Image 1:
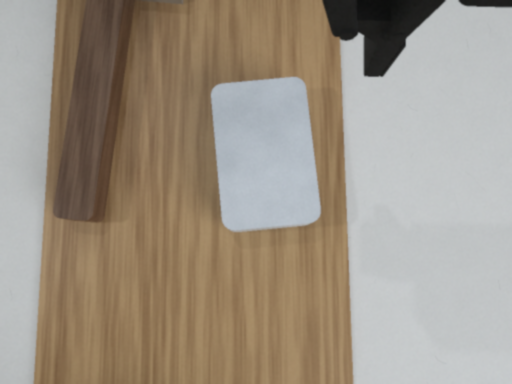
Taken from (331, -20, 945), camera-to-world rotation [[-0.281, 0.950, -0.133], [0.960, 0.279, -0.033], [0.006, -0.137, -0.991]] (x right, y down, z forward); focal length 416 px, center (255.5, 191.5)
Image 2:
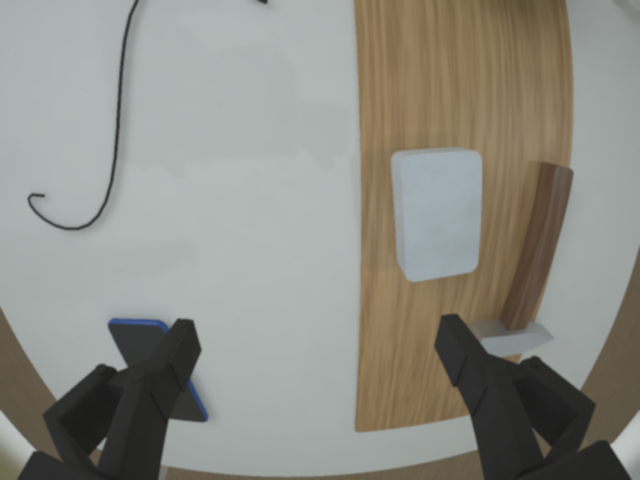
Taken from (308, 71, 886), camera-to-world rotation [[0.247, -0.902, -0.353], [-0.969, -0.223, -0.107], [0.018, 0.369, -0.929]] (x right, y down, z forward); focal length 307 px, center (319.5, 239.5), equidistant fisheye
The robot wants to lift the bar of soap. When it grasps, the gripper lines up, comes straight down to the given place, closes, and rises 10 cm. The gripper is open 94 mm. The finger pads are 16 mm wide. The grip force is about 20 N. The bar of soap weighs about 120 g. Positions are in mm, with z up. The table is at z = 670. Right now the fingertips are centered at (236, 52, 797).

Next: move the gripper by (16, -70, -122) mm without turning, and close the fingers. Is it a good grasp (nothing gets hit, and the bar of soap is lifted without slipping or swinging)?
No

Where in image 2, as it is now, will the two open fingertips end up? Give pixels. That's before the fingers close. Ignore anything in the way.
(349, 231) and (464, 230)

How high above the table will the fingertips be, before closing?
5 mm

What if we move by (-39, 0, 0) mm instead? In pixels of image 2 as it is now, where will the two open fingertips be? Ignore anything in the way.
(197, 394) and (399, 395)

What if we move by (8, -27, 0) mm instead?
(268, 337) and (496, 322)

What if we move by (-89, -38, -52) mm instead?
(271, 392) and (404, 387)
